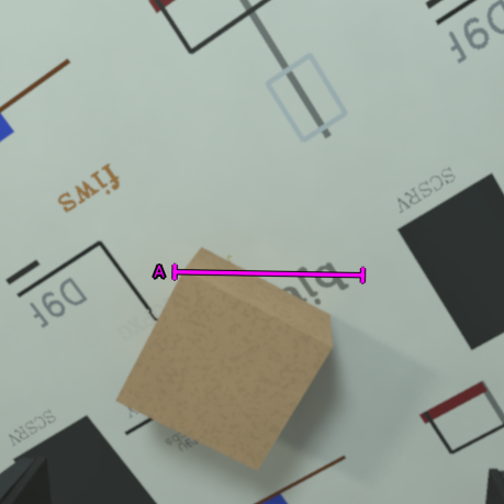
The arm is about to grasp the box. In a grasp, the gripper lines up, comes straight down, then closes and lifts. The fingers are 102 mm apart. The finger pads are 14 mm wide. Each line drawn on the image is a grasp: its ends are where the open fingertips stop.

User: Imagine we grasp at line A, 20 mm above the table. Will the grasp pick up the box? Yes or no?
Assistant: No
